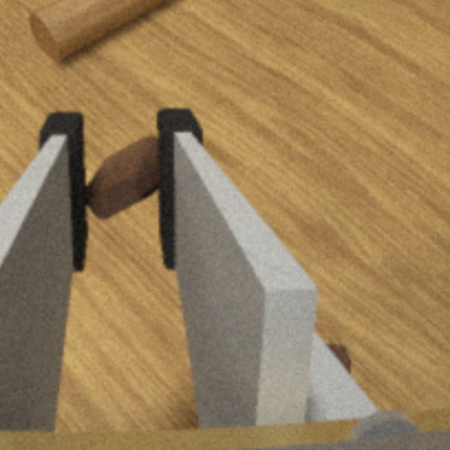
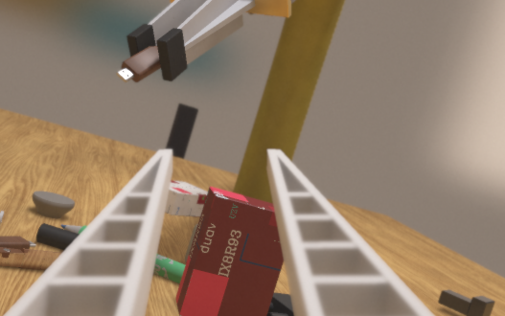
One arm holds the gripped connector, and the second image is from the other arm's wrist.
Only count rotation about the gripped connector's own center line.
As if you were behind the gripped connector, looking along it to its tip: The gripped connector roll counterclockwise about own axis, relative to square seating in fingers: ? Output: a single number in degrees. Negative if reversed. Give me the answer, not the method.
29
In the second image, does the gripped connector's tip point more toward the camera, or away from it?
toward
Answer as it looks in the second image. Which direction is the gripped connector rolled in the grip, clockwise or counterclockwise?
clockwise
